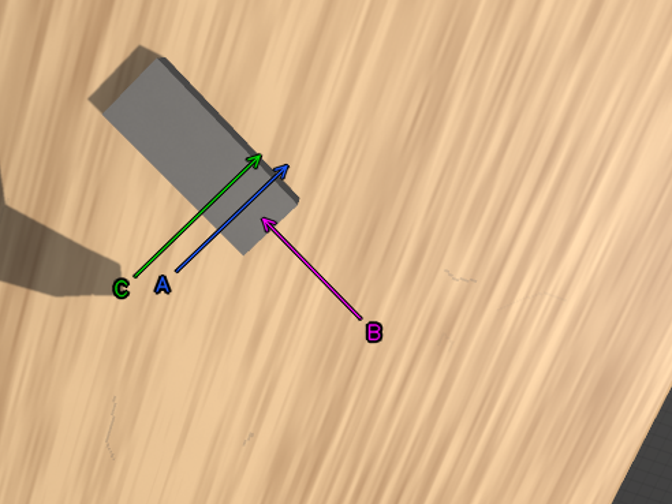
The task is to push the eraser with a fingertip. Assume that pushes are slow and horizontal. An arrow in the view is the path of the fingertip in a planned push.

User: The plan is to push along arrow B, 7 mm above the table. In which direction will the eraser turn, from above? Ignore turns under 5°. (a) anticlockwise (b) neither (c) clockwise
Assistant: b
